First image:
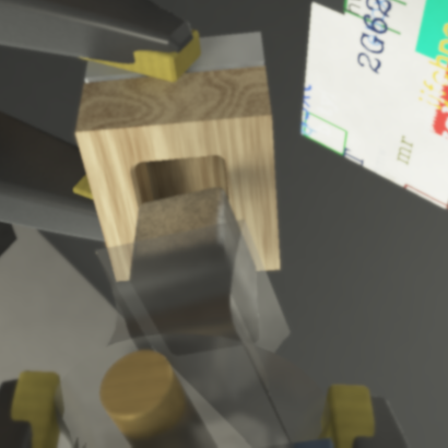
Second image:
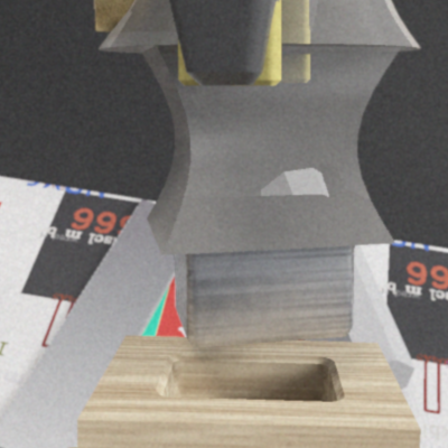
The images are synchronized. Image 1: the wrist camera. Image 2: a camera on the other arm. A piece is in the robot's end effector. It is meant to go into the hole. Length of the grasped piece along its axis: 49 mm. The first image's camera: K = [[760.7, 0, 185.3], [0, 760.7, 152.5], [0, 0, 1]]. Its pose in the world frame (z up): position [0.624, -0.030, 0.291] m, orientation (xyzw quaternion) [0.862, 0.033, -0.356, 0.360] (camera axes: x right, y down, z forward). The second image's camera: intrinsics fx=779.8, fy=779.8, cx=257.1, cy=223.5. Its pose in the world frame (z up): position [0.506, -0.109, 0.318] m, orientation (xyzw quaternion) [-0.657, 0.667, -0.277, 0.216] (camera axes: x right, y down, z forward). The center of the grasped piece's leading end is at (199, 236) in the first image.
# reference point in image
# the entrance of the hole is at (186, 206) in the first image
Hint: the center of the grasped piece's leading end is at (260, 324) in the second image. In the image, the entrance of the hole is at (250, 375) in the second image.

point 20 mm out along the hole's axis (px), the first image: (185, 305)
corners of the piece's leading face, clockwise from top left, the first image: (139, 203), (221, 185), (255, 266), (178, 281)
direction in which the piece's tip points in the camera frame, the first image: [0.04, -0.63, 0.77]
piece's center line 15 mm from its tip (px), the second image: (260, 202)
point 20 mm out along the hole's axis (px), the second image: (255, 210)
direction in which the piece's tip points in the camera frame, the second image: [0.00, 0.98, 0.18]
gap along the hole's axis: 5.8 mm
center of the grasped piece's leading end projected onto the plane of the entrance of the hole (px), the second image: (259, 369)
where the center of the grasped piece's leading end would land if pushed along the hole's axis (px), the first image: (198, 209)
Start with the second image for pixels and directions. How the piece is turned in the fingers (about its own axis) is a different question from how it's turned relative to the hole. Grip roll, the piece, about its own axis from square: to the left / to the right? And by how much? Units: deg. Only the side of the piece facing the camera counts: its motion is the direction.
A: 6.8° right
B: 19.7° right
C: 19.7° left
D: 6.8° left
B
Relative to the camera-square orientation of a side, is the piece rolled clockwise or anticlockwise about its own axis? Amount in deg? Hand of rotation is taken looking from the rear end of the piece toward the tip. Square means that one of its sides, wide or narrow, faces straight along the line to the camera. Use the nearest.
12.2° anticlockwise
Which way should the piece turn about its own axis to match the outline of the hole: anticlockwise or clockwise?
clockwise
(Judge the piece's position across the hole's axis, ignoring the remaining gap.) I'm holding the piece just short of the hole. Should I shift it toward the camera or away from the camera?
I should shift it toward the camera.
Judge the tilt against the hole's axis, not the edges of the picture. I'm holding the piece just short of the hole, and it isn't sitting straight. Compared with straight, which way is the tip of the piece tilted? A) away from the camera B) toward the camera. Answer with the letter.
A
